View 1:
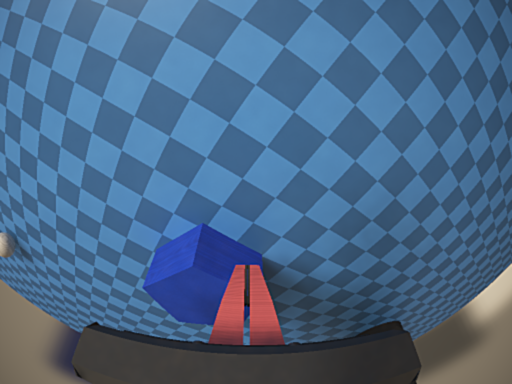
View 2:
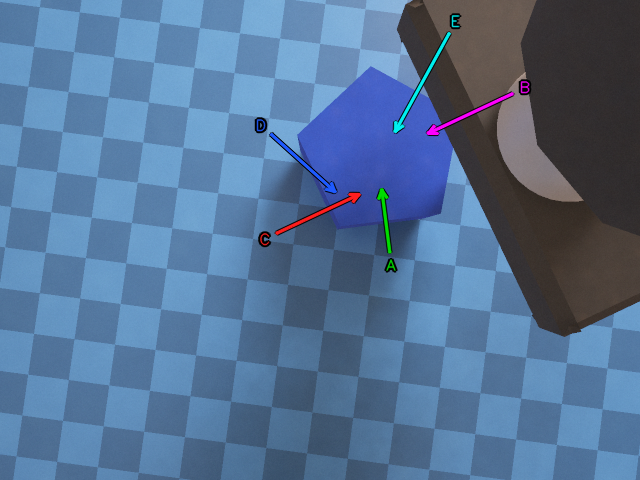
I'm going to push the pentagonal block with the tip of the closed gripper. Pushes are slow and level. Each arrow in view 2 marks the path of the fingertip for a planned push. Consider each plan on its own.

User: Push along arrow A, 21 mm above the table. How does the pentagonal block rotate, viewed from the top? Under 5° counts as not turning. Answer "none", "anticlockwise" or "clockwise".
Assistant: none

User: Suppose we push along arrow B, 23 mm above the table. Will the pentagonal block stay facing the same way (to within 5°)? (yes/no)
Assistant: yes
